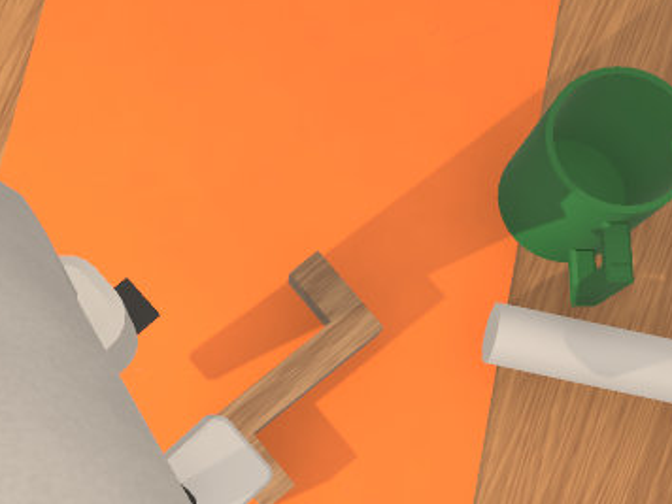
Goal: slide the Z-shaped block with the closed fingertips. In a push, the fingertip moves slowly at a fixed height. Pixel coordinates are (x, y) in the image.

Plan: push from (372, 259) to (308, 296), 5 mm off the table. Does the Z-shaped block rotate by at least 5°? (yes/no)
yes

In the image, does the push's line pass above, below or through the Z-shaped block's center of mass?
Above it

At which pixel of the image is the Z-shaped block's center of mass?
(291, 379)

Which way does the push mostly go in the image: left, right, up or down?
left
